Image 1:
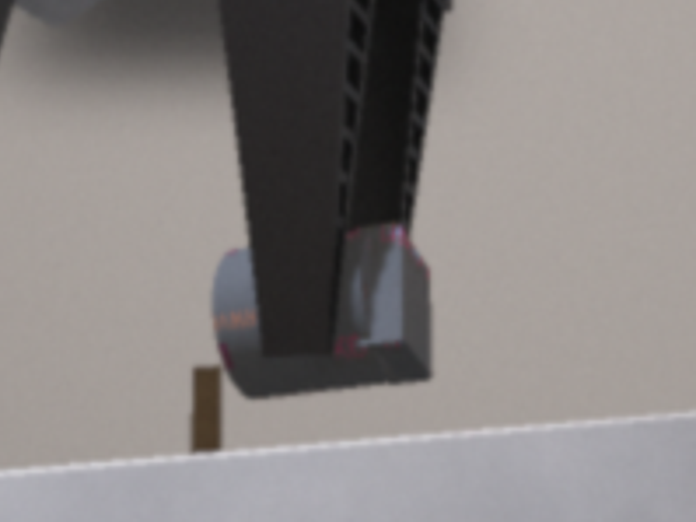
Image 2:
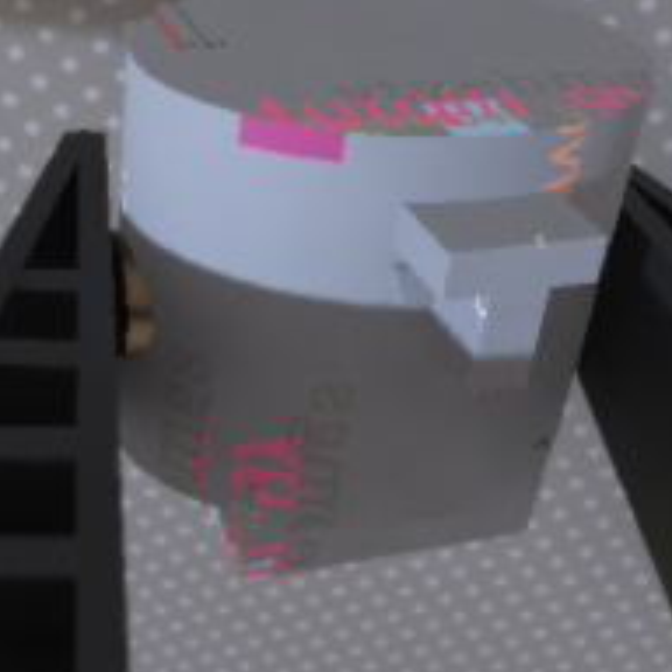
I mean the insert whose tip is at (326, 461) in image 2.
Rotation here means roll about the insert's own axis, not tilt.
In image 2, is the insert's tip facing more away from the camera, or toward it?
away
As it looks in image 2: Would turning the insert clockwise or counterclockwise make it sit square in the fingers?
clockwise
